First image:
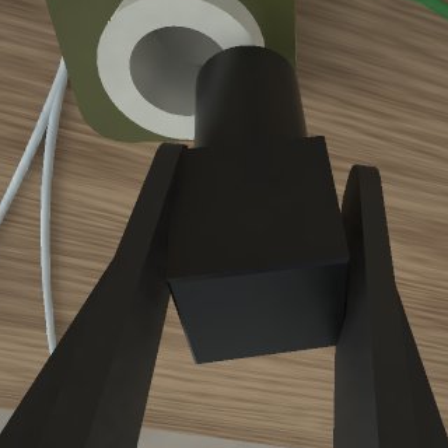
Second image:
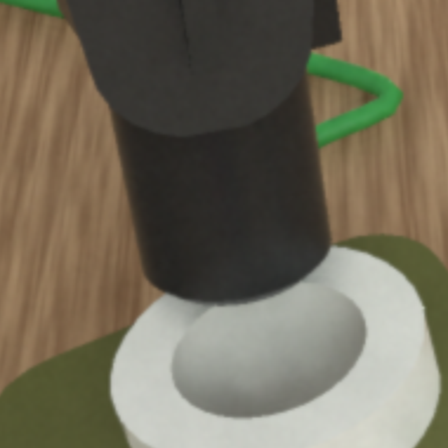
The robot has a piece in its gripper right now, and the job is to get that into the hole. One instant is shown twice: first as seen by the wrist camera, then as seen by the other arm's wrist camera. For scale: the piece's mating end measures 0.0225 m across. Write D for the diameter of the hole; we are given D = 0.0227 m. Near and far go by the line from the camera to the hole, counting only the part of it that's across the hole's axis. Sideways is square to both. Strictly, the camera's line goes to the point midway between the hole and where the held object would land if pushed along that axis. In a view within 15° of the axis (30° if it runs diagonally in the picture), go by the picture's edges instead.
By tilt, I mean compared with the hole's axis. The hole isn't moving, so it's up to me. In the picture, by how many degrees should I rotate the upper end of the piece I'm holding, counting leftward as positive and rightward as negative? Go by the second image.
7°
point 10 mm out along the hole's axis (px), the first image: (173, 97)
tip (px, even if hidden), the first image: (247, 82)
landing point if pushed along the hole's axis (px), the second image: (243, 273)
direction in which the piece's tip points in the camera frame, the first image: [-0.14, -0.70, 0.70]
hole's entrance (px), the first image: (181, 73)
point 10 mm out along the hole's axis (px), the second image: (249, 285)
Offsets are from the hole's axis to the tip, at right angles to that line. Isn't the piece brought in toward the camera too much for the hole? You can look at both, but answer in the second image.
No
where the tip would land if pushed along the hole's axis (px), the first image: (247, 79)
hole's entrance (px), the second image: (269, 347)
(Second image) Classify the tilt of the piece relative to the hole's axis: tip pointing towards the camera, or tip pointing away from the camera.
towards
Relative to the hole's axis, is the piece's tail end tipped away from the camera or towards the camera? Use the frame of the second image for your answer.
away
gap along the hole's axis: 1.7 mm
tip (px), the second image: (240, 263)
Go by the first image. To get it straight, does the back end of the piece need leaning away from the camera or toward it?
Toward the camera
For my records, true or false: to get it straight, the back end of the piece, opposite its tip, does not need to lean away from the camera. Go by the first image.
True
